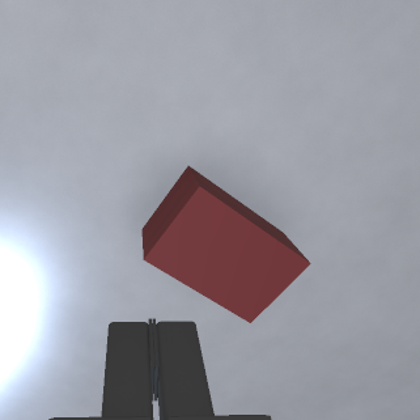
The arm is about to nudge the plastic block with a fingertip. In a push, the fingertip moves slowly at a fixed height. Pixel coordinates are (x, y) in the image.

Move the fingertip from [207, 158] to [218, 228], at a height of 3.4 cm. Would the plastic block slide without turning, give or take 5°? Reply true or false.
false
